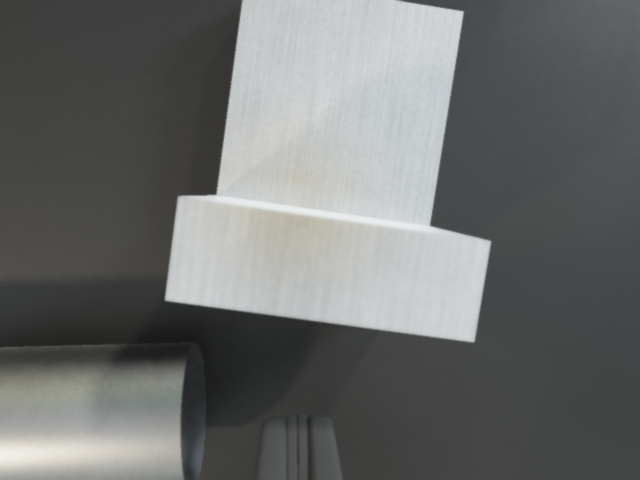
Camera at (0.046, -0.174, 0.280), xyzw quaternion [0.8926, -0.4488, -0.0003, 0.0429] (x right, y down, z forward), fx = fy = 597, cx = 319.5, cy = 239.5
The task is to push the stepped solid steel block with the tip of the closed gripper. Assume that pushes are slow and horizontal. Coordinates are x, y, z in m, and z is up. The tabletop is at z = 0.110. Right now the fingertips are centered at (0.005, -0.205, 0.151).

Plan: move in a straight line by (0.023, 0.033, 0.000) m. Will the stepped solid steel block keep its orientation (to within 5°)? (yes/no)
no
